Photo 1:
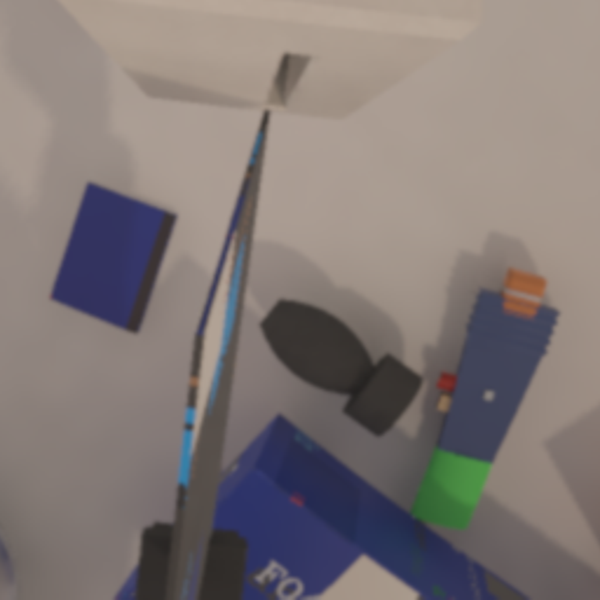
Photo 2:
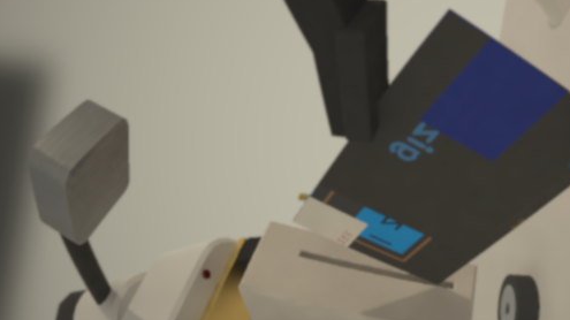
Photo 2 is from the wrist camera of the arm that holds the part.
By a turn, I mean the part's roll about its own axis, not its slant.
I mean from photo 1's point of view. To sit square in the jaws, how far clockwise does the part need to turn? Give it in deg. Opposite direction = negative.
-5
